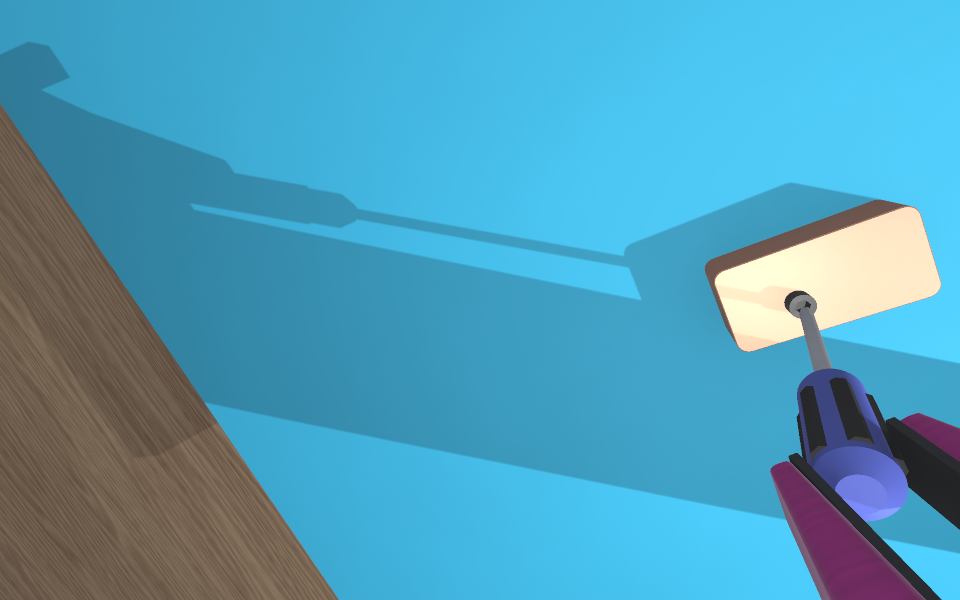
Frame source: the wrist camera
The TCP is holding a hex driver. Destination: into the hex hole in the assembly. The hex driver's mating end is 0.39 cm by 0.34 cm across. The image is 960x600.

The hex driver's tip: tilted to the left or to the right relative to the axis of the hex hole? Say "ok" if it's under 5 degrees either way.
right
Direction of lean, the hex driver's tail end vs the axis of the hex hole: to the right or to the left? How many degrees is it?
left, 13.0 degrees
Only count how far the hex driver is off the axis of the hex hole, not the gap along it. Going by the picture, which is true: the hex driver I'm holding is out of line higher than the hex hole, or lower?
lower
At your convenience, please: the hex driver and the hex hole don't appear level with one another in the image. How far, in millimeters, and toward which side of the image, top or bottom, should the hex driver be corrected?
Toward the top, 1.2 mm
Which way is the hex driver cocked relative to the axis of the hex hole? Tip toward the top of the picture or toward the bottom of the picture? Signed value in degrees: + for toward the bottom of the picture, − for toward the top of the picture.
1.1
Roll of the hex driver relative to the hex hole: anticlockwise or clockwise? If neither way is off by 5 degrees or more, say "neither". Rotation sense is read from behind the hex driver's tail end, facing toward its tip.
neither
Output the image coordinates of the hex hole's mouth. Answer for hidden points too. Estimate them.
(803, 306)
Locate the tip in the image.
(805, 312)
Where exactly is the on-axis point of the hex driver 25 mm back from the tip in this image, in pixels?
(812, 334)
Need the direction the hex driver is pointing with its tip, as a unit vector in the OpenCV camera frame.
[0.43, -0.23, 0.87]
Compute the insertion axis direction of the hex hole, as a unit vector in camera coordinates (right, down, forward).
[0.22, -0.27, 0.94]
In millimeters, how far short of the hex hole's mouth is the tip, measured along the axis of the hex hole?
2.0 mm
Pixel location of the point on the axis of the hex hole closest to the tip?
(805, 308)
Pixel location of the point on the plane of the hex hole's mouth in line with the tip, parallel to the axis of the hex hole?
(803, 310)
